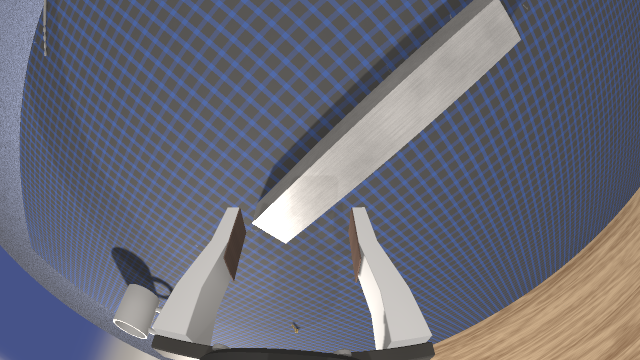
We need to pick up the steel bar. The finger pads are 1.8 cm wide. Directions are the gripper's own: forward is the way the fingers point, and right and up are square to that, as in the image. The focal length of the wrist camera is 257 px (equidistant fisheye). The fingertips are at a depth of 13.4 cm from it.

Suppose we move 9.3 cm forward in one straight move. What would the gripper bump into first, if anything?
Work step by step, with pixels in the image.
Path of the gripper's tip: (295, 221) to (302, 144)
Height above the table: 9.4 cm to 0.0 cm
After 6.7 cm, a finger hits the steel bar at (340, 149).
Answer: The steel bar
